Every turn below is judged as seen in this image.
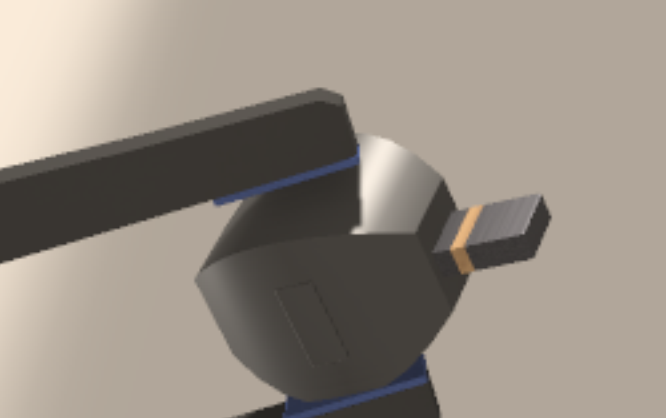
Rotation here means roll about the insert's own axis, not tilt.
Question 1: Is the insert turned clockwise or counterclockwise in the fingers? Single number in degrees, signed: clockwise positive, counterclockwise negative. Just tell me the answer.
-18
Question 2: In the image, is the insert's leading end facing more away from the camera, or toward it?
toward
